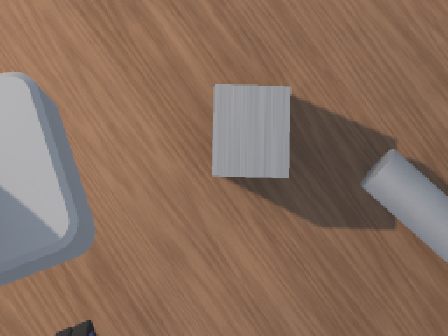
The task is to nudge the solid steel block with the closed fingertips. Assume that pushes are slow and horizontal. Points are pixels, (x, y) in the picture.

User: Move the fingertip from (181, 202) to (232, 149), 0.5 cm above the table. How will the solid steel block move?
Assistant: It slides along with almost no turn.
